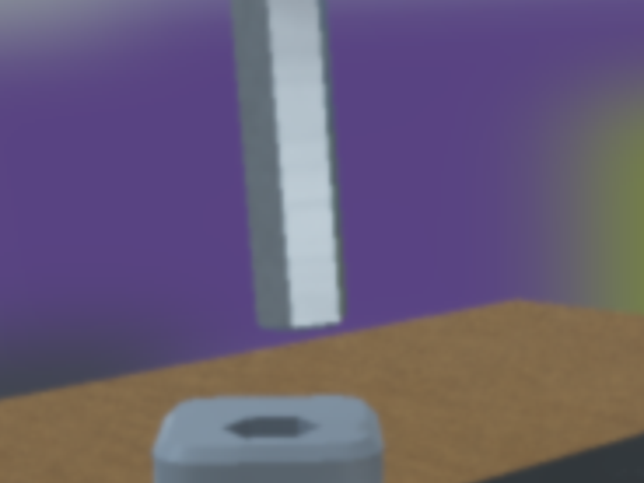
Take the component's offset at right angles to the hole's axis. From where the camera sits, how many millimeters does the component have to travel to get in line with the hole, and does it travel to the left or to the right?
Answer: 3.2 mm, to the left

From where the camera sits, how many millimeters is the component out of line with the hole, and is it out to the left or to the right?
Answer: 3.2 mm, to the right

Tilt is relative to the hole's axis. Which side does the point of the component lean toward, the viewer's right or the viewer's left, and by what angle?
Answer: The viewer's right, 3°

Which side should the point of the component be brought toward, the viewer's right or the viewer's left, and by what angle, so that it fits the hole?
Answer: The viewer's left, 3°

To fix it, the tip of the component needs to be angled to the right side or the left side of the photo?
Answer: It needs to be angled to the left side.
